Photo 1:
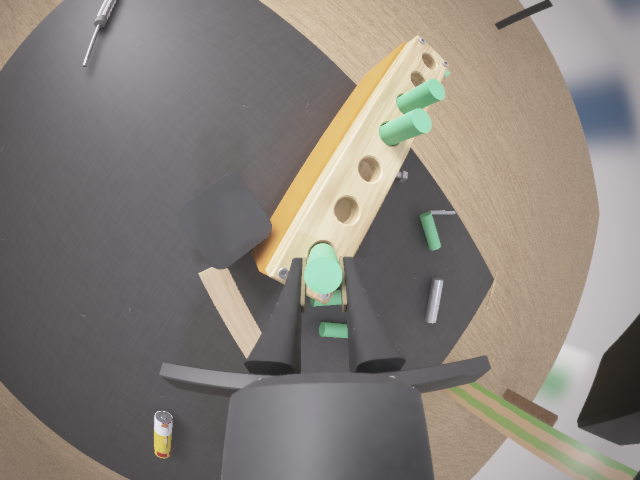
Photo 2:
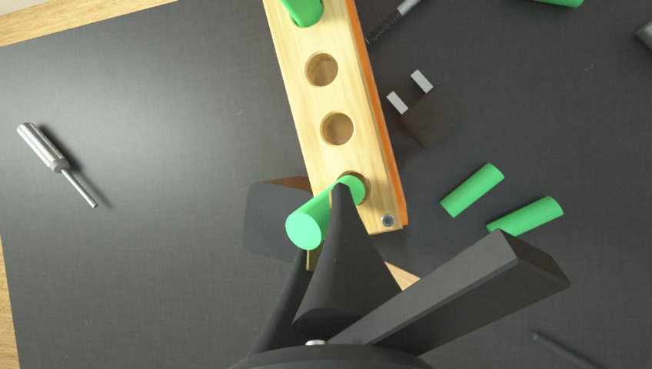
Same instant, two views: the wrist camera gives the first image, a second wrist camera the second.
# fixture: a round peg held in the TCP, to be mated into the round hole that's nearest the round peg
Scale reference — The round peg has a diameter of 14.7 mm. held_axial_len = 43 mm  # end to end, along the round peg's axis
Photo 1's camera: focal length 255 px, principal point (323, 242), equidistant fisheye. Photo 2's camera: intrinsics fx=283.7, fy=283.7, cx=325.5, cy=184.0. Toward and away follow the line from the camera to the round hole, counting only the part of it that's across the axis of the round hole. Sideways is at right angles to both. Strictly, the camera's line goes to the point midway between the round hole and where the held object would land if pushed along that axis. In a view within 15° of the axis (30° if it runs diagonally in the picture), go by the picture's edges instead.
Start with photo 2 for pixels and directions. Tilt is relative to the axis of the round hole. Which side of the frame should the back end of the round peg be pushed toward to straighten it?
Right
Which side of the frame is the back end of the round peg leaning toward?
Left
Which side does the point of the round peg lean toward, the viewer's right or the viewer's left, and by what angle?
The viewer's right, 13°
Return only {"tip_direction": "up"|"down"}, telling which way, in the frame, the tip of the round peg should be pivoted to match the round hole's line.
{"tip_direction": "down"}
